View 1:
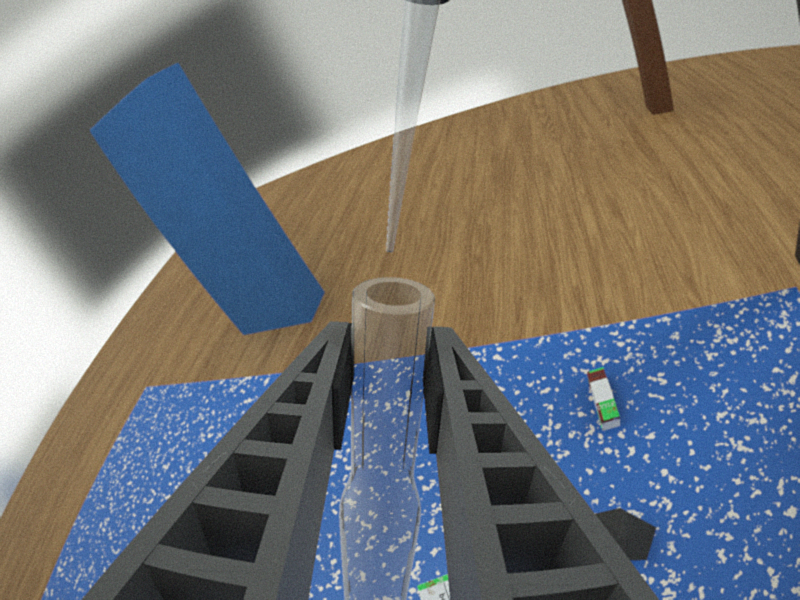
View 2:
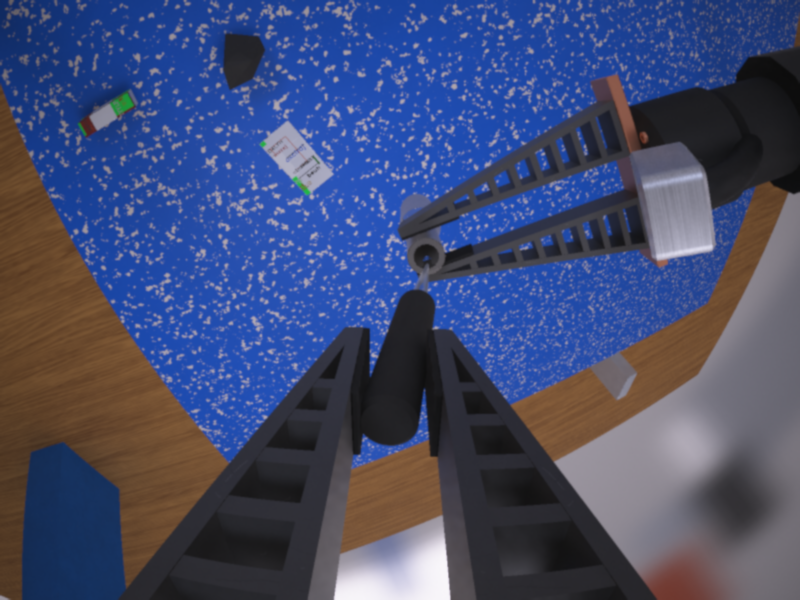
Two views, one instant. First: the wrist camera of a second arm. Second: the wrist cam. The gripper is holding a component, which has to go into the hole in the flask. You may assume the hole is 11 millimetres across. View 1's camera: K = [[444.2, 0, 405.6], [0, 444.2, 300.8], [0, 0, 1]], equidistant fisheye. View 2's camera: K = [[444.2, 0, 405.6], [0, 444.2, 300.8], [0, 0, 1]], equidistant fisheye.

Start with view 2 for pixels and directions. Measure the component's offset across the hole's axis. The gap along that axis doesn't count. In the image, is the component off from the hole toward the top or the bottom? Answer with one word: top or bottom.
bottom
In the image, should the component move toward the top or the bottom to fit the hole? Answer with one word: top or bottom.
top
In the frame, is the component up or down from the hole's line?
It's down from the line in the frame.
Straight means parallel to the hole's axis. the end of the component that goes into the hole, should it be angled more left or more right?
left
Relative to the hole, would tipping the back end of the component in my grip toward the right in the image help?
Yes
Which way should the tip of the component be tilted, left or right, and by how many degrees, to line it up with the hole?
Left, 7 degrees
